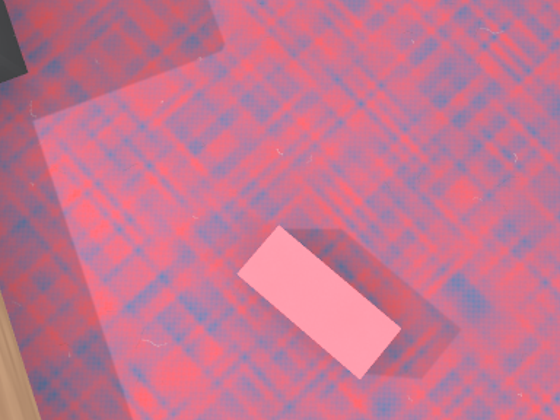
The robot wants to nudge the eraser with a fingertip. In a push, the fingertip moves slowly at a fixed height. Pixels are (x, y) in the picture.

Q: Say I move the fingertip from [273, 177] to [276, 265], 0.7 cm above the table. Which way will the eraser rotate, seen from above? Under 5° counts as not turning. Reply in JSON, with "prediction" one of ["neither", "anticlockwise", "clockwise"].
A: {"prediction": "anticlockwise"}
